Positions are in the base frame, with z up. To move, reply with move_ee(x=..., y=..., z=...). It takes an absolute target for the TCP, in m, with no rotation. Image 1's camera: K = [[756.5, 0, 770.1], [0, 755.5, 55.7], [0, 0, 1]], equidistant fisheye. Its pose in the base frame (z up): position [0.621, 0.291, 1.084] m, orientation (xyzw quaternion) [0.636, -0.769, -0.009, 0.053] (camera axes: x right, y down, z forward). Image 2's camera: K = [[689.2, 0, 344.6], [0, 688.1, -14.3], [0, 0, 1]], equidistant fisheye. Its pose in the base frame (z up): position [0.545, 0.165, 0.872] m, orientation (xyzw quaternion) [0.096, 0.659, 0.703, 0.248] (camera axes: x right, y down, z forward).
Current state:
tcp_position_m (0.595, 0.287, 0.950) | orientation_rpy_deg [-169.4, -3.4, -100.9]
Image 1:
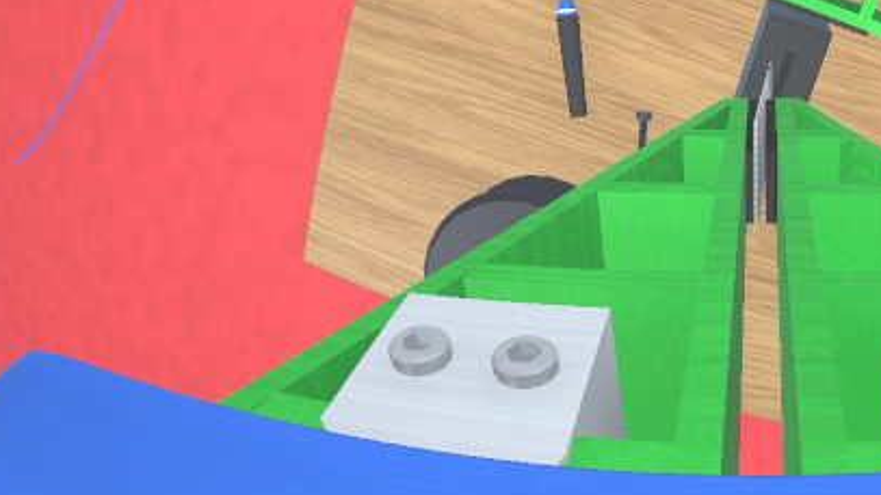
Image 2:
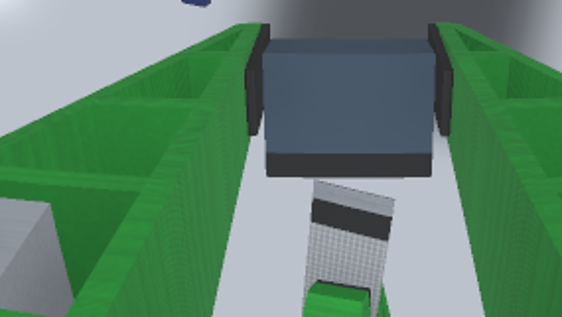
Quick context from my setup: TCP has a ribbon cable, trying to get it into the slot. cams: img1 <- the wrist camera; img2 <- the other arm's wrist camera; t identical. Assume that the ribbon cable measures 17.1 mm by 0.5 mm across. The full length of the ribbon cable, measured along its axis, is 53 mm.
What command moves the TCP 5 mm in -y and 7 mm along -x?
move_ee(x=0.588, y=0.282, z=0.950)
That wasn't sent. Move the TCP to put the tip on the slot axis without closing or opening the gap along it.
move_ee(x=0.595, y=0.285, z=0.950)
